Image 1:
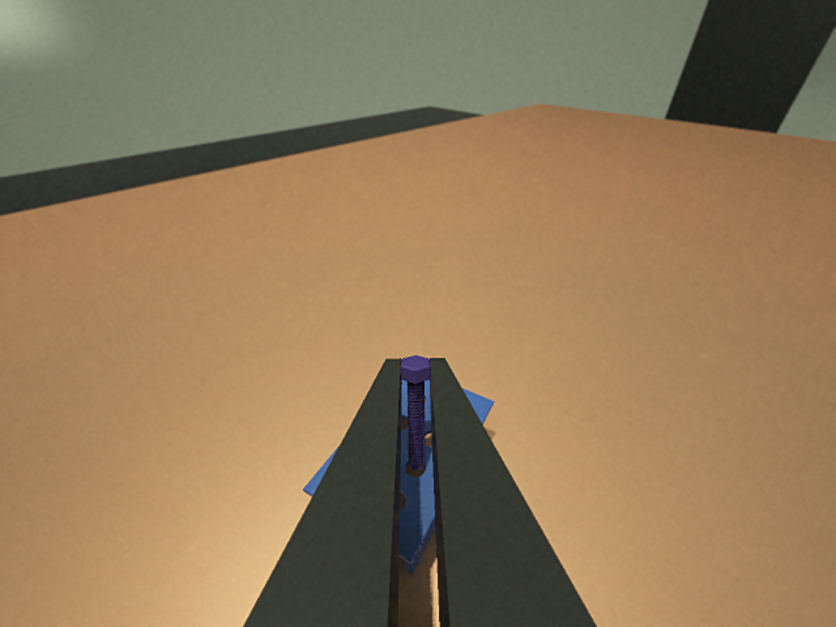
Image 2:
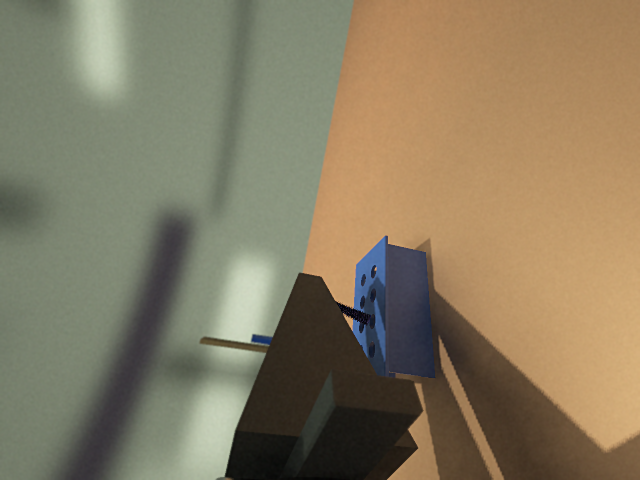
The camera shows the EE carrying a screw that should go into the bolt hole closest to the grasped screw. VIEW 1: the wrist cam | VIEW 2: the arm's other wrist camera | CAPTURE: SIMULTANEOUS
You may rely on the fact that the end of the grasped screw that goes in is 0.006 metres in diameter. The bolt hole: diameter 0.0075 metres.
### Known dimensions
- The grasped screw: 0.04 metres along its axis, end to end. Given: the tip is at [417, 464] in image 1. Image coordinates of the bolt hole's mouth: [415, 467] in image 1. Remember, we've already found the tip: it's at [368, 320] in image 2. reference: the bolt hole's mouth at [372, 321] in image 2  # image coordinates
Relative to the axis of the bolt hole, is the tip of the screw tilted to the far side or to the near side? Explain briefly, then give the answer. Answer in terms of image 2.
If it were straight, the screw would be seen about 68° from end-on
It's seen about 83° from end-on
Its back end leans 83 - 68 = 15° to the far side, so its tip points to the near side
Final answer: Near side
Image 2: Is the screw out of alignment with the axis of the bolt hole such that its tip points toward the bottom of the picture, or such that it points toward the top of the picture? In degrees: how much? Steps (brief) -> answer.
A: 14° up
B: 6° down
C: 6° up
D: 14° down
Tip at [368, 320]
10 mm back along its center line: [349, 312]
If it were straight, that would be at [349, 317]
The difference has a component of 5.0 px toward the top of the picture
At about 2.09 px/mm, that's 5.0 / 2.09 = 2.4 mm
Its back end leans asin(2.4 / 10) = 14° that way, so its tip points toward the bottom of the picture
Final answer: D
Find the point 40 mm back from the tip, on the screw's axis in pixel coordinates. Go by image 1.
[415, 362]
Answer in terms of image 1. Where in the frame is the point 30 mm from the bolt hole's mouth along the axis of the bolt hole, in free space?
[414, 415]
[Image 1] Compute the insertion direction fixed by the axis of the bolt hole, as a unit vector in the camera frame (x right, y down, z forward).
[0.00, 0.79, 0.62]
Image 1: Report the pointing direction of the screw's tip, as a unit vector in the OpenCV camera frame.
[0.01, 0.95, 0.32]
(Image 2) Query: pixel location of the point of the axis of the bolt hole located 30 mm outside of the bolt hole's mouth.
[313, 311]
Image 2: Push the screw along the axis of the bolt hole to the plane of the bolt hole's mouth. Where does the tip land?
[372, 321]
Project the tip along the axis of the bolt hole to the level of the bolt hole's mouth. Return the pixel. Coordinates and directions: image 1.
[417, 467]
